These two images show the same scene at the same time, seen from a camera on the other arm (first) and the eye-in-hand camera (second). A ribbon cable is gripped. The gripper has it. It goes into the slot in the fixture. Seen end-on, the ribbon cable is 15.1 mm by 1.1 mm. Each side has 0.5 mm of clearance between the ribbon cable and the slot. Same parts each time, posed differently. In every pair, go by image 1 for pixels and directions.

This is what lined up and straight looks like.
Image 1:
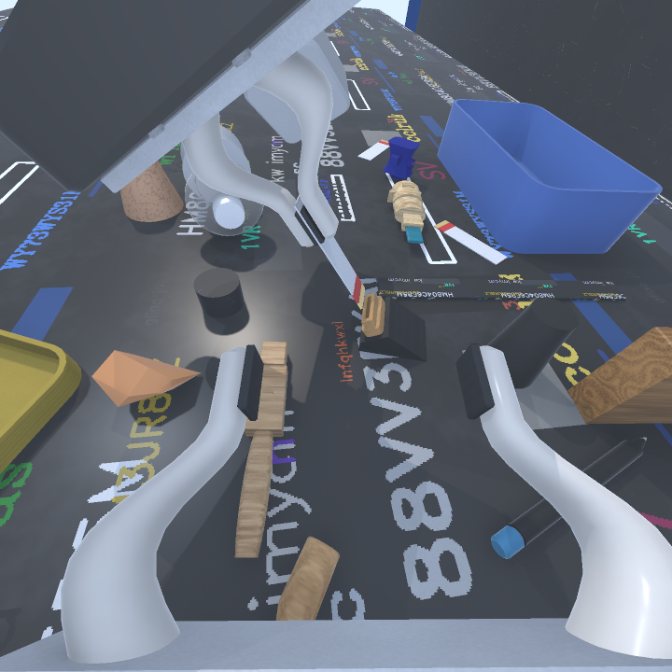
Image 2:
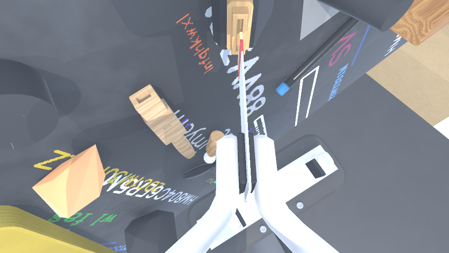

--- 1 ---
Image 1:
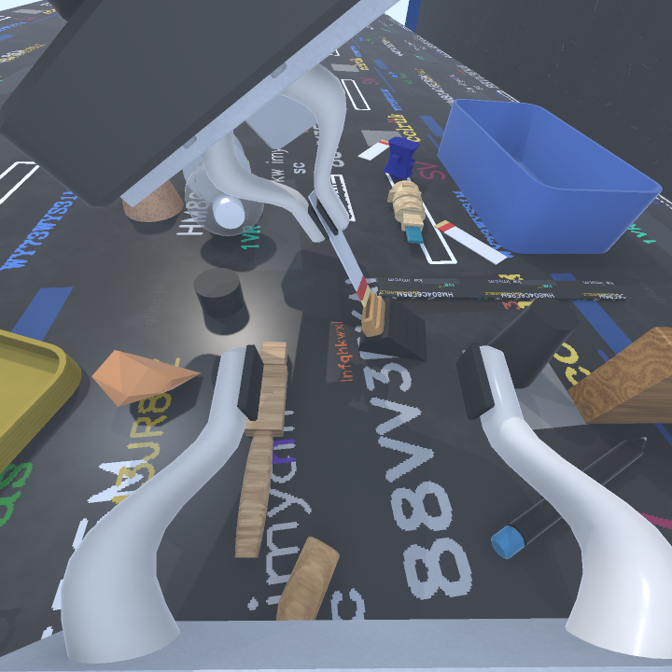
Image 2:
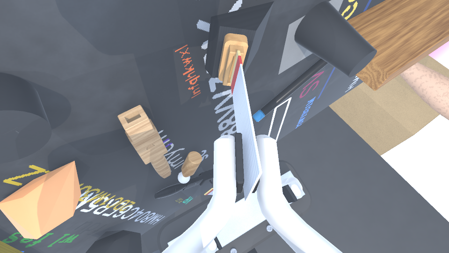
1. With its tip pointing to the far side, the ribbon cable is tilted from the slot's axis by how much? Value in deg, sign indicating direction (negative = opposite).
-9

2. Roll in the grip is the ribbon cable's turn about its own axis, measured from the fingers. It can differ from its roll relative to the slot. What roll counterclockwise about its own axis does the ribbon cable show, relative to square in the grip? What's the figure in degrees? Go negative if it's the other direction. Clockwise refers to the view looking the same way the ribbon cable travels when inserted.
-10

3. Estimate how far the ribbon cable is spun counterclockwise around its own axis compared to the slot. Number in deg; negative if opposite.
-2

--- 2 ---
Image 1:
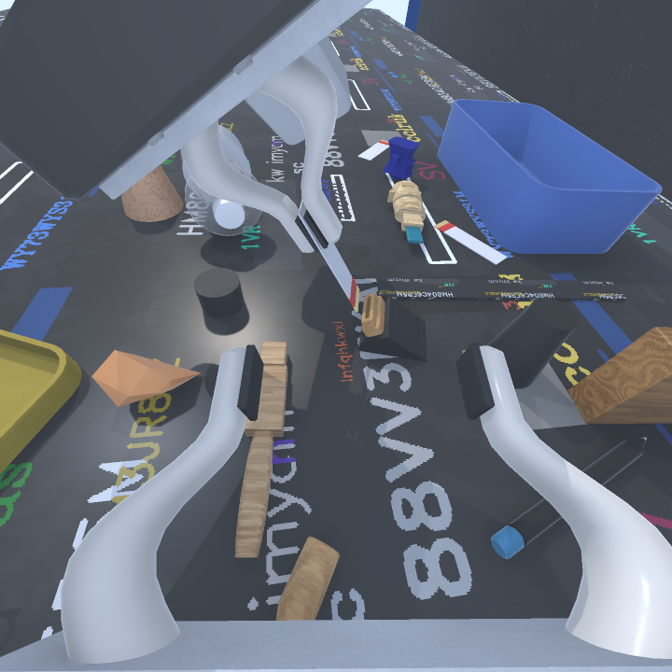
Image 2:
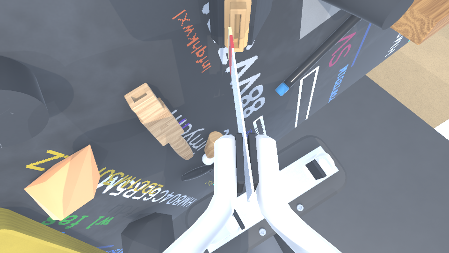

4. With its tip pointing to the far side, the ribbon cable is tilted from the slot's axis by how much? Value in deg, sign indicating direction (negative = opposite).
7

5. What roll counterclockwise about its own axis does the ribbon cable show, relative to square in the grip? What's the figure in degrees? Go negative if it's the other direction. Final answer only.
1

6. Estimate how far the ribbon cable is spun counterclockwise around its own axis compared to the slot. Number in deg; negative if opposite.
1

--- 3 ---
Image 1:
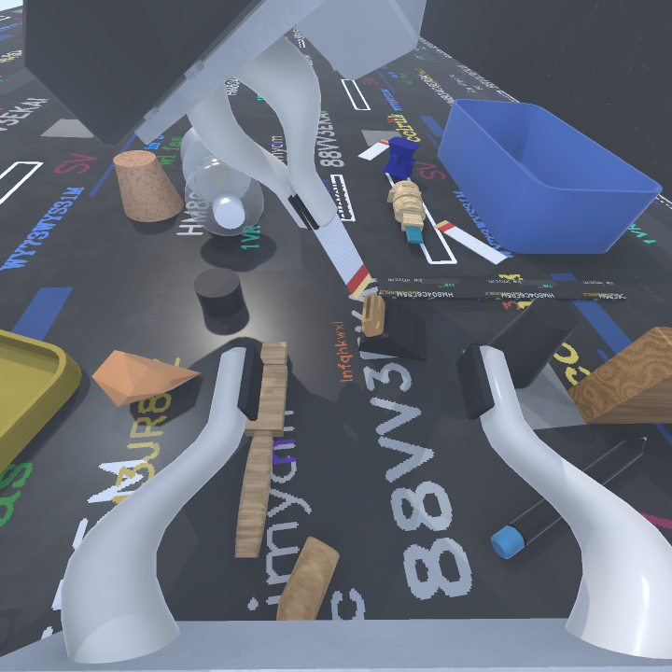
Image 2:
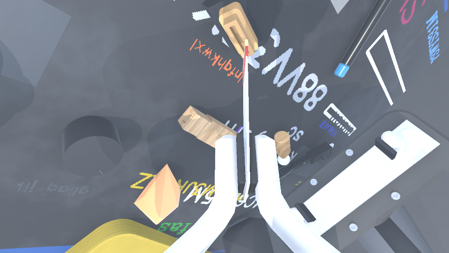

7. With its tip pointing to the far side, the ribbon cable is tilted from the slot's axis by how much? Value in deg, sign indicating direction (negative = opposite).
-3

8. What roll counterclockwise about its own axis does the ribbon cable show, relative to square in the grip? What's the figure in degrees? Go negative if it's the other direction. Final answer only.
0

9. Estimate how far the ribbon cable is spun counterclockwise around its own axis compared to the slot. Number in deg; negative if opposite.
-28
